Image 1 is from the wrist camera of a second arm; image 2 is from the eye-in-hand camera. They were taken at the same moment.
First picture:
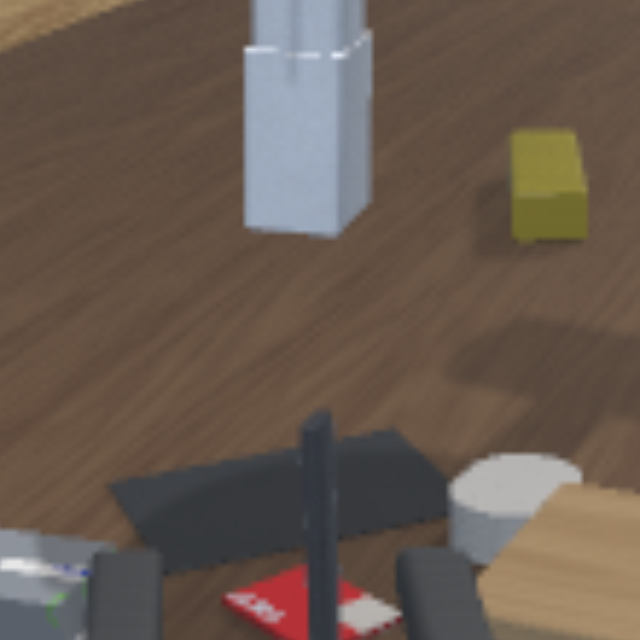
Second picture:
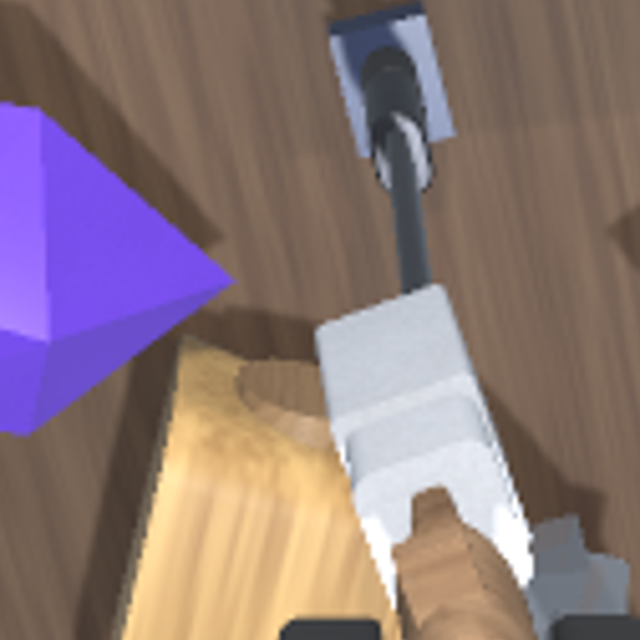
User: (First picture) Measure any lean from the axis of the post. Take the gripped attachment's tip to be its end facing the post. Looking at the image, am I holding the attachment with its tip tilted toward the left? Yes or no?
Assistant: Yes
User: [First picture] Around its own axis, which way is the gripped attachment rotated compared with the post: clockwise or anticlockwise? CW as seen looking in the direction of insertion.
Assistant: Anticlockwise
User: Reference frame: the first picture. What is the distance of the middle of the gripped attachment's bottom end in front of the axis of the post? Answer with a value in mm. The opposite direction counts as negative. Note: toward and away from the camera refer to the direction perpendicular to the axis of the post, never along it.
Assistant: -5
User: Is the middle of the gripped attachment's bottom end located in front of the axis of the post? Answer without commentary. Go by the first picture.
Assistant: No
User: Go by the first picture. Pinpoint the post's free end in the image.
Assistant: (316, 419)
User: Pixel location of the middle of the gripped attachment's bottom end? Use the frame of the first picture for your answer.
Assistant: (308, 215)
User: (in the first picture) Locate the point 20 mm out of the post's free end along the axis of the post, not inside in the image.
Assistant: (308, 277)
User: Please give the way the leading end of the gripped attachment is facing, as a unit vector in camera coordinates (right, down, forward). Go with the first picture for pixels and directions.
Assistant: [0.02, 0.93, 0.36]
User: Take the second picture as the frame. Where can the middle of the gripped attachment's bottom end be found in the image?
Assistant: (407, 385)
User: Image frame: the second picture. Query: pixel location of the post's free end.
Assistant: (421, 320)
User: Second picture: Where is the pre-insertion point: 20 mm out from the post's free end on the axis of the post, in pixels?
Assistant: (431, 397)
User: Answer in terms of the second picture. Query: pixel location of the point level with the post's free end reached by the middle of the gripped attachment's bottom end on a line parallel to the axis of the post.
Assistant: (396, 282)
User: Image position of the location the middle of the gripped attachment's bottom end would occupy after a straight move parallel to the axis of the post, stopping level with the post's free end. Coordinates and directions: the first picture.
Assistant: (318, 405)
